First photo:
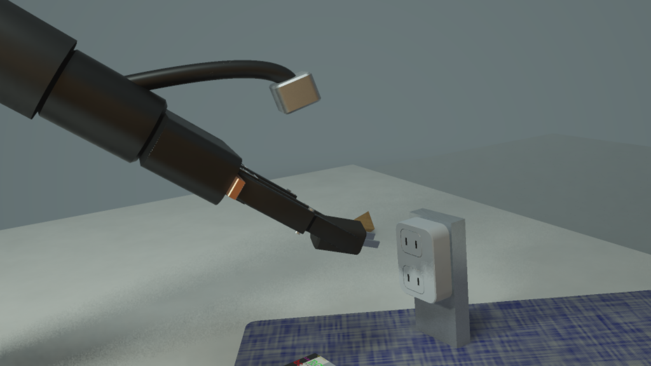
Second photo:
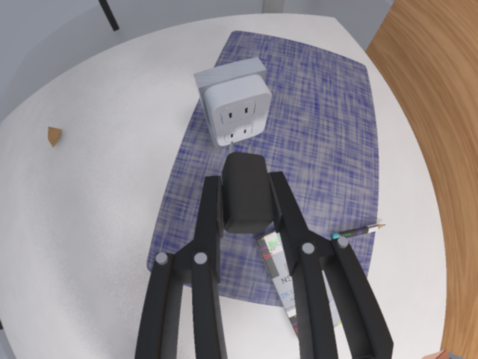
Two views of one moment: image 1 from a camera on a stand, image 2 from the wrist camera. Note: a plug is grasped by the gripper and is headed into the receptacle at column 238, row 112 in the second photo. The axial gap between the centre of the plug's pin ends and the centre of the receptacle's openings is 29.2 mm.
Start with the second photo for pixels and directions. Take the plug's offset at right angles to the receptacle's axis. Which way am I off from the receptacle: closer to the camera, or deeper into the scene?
Closer to the camera.
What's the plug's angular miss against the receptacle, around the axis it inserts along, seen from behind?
19 degrees clockwise
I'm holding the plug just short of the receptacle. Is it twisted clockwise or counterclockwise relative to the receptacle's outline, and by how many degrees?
Clockwise, 19 degrees.
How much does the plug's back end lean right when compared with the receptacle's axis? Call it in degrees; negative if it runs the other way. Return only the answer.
-12
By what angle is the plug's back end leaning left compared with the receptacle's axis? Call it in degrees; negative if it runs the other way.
+12
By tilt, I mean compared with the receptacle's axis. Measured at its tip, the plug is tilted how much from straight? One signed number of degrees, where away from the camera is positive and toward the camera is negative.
+22°
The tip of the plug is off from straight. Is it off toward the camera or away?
away
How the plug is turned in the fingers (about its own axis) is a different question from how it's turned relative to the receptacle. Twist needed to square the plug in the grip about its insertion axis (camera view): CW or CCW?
CCW
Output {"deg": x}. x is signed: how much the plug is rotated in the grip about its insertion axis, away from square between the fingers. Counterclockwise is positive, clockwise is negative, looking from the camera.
{"deg": -16}
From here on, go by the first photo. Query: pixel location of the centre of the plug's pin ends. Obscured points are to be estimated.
(376, 240)
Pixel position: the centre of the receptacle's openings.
(411, 243)
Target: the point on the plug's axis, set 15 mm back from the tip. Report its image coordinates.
(360, 238)
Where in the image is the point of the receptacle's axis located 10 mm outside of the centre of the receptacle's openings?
(402, 245)
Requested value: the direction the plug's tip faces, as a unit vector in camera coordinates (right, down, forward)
[0.93, 0.17, 0.33]
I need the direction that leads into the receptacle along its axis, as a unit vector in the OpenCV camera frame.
[0.83, -0.20, 0.53]
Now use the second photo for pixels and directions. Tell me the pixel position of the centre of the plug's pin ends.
(240, 145)
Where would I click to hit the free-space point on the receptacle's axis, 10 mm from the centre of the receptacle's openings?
(243, 123)
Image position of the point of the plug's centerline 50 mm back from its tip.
(248, 218)
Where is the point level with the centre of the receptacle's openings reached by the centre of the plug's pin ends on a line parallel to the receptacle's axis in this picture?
(225, 111)
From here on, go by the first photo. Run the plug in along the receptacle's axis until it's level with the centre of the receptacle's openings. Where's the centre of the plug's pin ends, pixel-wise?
(403, 232)
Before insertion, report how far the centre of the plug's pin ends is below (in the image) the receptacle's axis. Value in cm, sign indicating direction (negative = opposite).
-1.06
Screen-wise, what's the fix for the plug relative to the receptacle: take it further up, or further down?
Take it further down on the screen.
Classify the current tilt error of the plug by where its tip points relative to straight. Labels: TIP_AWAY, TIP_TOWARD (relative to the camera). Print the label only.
TIP_TOWARD
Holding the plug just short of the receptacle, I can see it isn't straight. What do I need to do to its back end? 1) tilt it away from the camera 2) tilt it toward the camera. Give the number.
2
